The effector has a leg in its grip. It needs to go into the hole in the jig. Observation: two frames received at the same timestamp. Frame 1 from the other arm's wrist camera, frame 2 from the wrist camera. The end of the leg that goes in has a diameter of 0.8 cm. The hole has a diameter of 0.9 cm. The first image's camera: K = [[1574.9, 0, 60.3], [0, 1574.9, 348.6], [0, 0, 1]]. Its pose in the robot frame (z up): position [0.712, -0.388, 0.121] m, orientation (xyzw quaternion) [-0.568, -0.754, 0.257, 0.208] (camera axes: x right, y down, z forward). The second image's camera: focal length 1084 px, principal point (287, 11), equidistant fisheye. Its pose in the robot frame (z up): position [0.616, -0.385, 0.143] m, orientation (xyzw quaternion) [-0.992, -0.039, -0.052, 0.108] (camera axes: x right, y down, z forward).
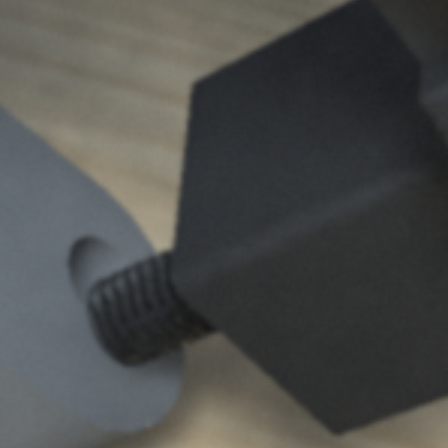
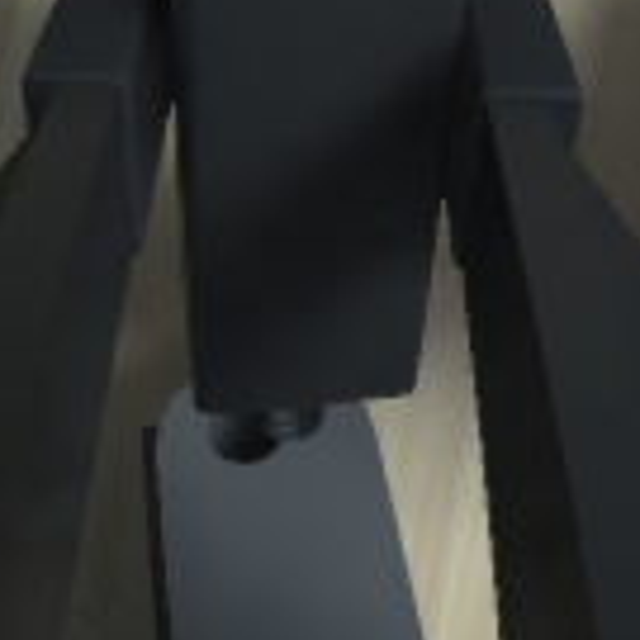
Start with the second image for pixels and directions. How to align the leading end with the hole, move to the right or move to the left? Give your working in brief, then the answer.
Leading end at (289, 416), hole at (244, 430)
Gap along the axis ≈ 1.6 mm
Pushed straight in, it lands at (288, 424)
Its miss has a component of 43.8 px to the right
Scale that way ≈ 8.87 px/mm
Offset = 43.8 / 8.87 = 4.9 mm
So: Left
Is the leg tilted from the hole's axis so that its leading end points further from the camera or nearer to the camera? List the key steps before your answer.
Leading end at (289, 416)
50 mm back along its center line: (302, 35)
If it were straight, that would be at (304, 64)
The difference has a component of 29.9 px further from the camera
At about 7.29 px/mm, that's 29.9 / 7.29 = 4.1 mm
Its tail end leans asin(4.1 / 50) = 5° that way, so its leading end points nearer to the camera
So: Nearer
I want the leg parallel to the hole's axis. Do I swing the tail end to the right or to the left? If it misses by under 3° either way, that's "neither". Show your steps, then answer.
Leading end at (289, 416)
50 mm back along its center line: (302, 35)
If it were straight, that would be at (304, 64)
The difference has a component of 1.8 px to the left
At about 12.18 px/mm, that's 1.8 / 12.18 = 0.1 mm
Its tail end leans asin(0.1 / 50) = 0° that way
So: neither
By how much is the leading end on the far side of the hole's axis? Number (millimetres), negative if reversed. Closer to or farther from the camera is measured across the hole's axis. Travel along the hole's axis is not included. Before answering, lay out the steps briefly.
The second image: leading end at (289, 416), hole at (244, 430)
The first image: leading end at (115, 324), hole at (105, 284)
Let g be the gap along the axis, d the offset away from the second image's camera, and s the offset to the right in the second image
s ≈ 4.9 mm
In the second image it looks 1.6 mm out along the axis: 0.55 g + 0.84 d - 0.03 s = 1.6
In the first image it looks -0.9 mm out along the axis: 0.82 g + 0.28 d - 0.5 s = -0.9
Solving: g = 1.5 mm, d = 1.1 mm
So: 1.1
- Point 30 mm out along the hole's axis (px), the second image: (243, 254)
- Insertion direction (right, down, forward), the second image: [-0.02, 0.82, 0.57]
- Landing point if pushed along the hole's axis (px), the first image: (102, 331)
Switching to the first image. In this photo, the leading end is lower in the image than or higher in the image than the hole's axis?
Lower
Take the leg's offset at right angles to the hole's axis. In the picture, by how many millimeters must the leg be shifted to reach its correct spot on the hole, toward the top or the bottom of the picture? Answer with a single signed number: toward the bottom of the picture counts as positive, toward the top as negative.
-3.3 mm
